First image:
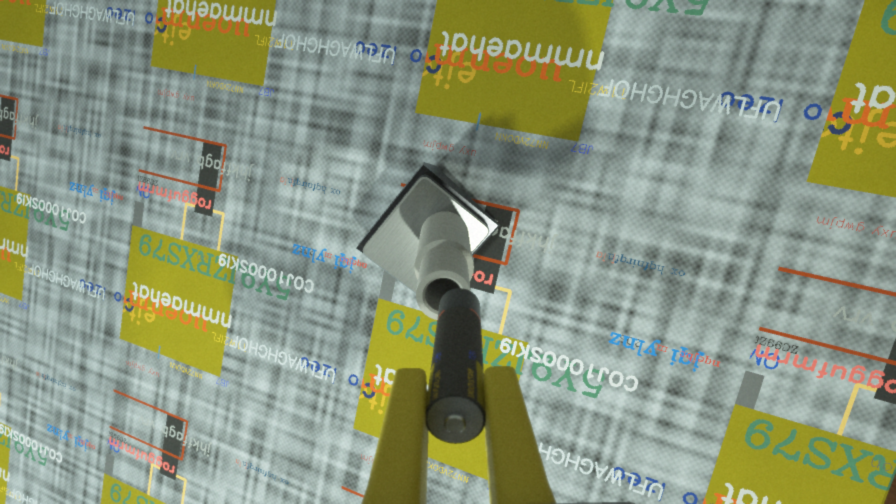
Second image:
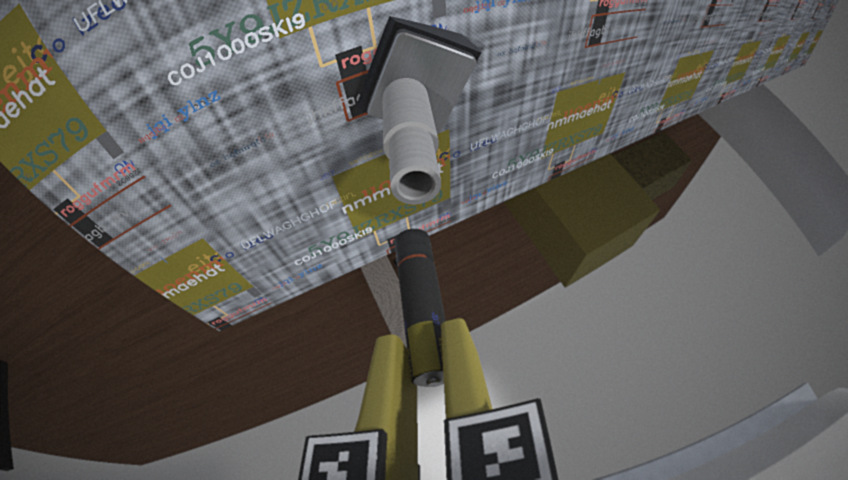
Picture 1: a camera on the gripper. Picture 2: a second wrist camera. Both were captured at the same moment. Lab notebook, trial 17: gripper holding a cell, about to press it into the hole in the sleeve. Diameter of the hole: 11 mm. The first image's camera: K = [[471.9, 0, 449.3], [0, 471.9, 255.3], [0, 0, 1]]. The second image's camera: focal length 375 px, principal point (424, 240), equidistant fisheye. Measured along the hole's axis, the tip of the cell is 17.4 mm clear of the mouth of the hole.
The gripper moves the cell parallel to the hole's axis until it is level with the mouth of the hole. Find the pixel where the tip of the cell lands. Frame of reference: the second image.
(408, 200)
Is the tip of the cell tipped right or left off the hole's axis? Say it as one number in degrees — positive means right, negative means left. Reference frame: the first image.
2
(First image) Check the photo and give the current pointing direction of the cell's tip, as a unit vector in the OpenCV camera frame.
[0.04, -0.34, 0.94]
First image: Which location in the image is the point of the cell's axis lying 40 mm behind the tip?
(455, 405)
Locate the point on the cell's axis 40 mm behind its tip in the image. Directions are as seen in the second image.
(431, 364)
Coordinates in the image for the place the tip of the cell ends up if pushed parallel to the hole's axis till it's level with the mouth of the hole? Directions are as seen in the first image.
(458, 280)
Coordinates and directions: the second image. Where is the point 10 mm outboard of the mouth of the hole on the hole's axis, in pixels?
(418, 207)
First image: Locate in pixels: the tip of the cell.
(459, 306)
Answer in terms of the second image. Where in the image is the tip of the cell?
(412, 239)
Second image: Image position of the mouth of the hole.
(416, 185)
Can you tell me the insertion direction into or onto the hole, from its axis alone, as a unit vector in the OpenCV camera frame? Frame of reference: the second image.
[-0.09, -0.75, 0.66]
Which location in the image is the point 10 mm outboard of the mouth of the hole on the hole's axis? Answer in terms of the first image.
(443, 311)
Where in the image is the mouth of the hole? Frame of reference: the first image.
(443, 296)
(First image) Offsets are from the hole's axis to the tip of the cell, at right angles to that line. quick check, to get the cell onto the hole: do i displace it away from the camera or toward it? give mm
away from the camera, 5.0 mm
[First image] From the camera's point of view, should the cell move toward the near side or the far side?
Toward the far side.
